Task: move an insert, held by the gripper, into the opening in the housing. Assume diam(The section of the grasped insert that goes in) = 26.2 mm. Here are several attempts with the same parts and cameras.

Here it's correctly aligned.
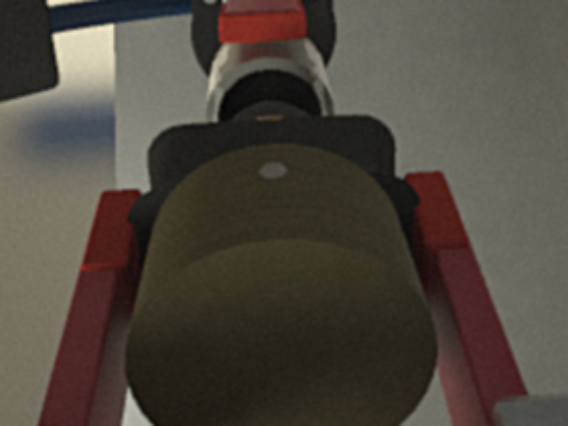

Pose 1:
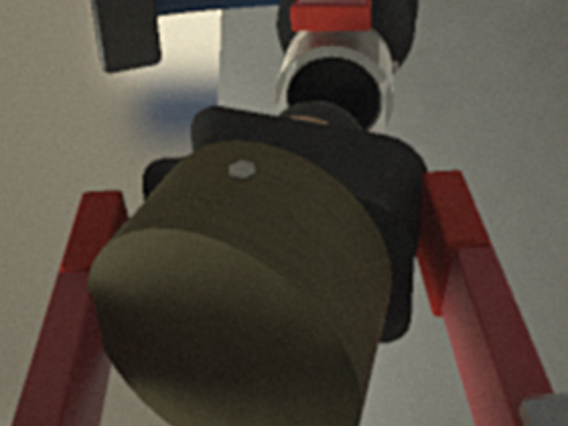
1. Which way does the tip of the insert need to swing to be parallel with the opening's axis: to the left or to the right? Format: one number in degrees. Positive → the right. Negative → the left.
-12

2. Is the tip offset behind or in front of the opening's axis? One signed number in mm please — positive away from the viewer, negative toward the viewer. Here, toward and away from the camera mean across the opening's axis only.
-3.9

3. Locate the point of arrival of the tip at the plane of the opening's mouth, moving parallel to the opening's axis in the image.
(332, 88)

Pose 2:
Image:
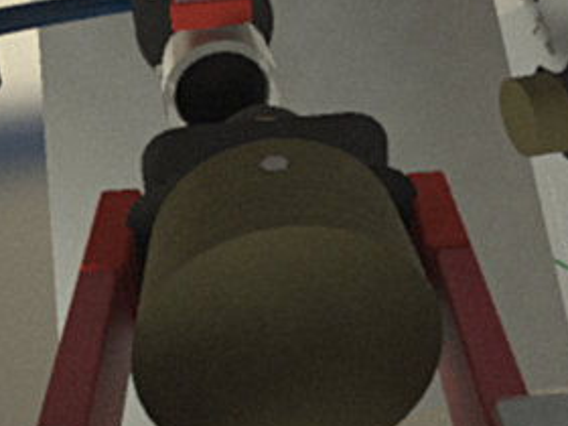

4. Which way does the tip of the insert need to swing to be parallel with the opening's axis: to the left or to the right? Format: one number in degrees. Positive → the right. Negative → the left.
-5

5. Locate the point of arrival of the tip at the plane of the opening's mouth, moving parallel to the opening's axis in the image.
(249, 91)

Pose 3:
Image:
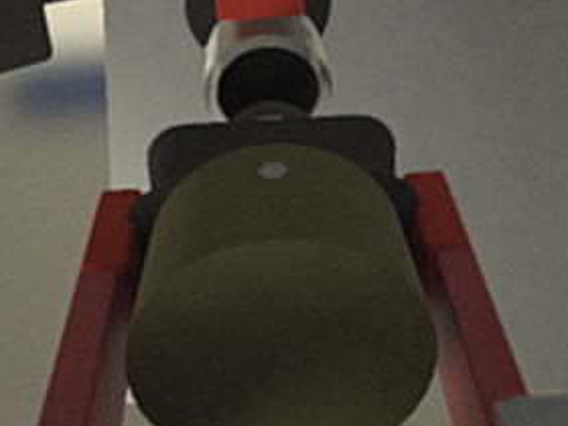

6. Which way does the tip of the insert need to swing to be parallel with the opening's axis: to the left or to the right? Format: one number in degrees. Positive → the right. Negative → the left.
-1

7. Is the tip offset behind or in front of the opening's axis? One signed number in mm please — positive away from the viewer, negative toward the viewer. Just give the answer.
5.0

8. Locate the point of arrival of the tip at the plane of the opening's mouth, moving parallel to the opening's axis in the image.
(268, 107)

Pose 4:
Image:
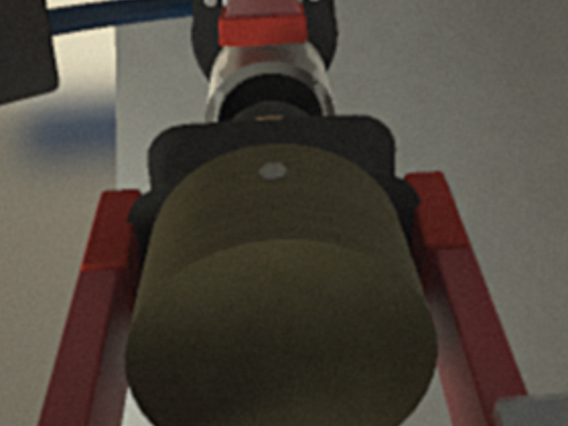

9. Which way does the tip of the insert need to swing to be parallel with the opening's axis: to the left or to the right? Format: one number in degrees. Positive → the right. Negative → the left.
0

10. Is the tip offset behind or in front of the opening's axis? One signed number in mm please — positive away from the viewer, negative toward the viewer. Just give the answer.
-0.3

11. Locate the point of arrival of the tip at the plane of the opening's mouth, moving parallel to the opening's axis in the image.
(270, 120)

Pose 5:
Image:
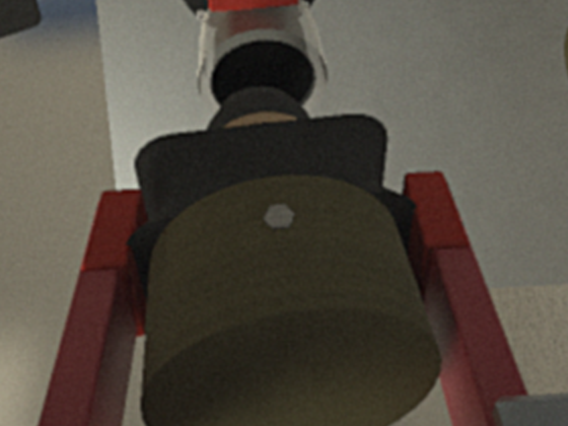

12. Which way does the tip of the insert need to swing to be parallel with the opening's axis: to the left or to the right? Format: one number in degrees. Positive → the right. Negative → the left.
2

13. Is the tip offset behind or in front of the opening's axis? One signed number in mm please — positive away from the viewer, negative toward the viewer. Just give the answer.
0.2

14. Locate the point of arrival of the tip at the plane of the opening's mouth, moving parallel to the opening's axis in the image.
(254, 84)

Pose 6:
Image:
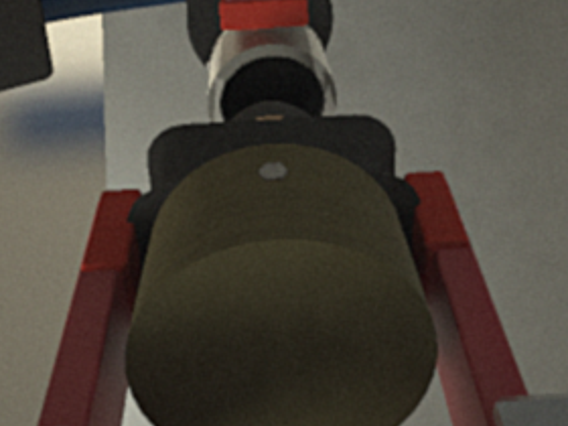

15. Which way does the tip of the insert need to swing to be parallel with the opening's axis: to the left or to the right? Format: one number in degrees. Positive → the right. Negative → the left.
-1

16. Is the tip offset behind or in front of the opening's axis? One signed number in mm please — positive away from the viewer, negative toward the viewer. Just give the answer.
3.4

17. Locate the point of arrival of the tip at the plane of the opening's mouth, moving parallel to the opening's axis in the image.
(269, 114)
